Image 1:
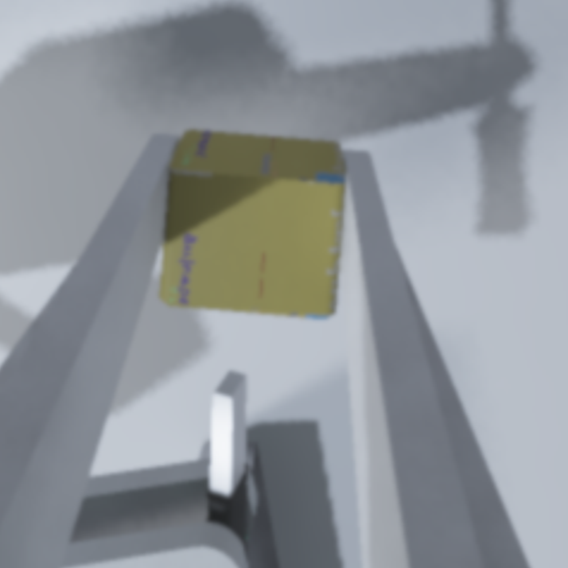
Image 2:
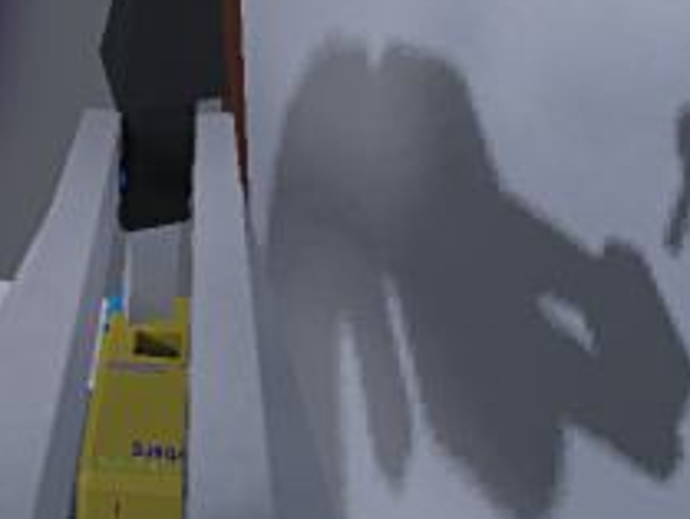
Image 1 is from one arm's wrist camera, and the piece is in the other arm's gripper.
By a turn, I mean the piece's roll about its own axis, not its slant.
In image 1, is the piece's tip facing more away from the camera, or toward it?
Toward
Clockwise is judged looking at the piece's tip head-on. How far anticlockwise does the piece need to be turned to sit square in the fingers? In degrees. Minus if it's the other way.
17
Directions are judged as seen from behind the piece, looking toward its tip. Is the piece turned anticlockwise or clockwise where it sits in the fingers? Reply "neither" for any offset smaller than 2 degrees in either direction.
Anticlockwise
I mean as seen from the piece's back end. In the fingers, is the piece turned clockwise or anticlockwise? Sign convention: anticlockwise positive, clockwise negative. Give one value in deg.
17
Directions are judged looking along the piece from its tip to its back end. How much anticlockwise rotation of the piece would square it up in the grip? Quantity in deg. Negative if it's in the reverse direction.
17
